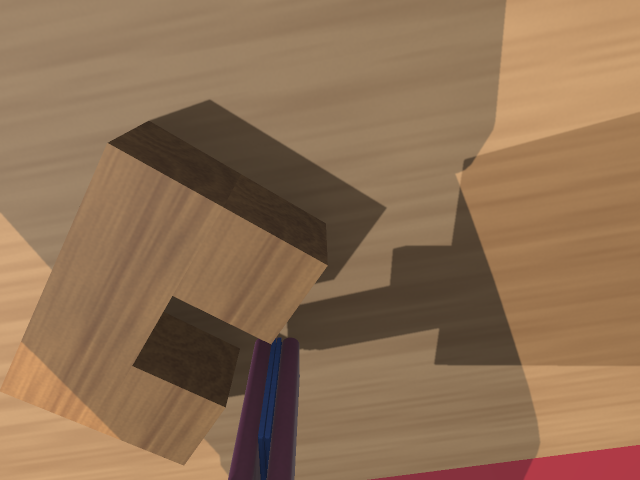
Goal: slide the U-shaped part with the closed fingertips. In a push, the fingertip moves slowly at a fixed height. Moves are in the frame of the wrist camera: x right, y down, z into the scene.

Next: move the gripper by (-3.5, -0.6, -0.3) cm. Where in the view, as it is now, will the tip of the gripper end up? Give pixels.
(144, 340)

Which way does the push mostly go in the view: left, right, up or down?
left

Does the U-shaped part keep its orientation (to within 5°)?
No.
